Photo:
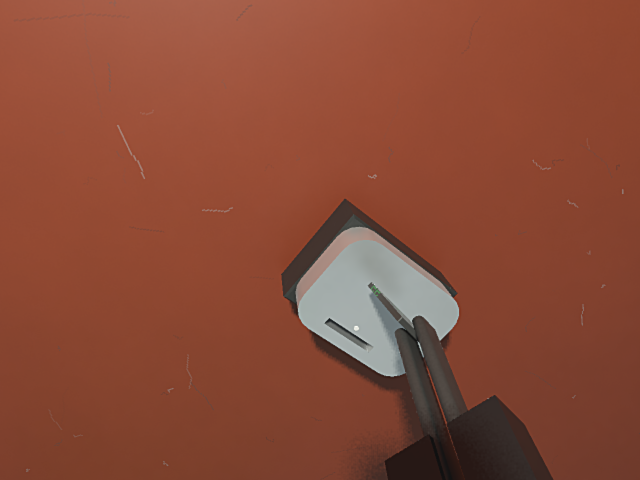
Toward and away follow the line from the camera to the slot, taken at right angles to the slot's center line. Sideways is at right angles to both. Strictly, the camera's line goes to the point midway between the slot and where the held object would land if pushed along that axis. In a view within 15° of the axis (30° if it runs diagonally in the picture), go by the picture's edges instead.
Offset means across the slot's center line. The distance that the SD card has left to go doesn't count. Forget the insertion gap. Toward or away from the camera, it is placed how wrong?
Too much toward the camera
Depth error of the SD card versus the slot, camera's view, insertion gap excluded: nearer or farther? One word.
nearer
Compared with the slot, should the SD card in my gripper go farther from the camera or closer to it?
It should go farther from the camera.
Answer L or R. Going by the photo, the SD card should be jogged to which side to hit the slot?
L
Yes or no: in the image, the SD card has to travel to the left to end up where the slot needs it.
Yes
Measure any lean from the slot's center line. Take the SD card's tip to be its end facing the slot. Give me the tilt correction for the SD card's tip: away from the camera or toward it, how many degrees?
Toward the camera, 4°
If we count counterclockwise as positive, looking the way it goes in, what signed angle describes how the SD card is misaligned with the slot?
-9°
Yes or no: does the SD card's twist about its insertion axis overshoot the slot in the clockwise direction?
Yes
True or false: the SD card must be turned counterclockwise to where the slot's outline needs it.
True
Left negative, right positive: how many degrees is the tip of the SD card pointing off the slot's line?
-7°
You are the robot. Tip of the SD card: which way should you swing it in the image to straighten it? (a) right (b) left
a
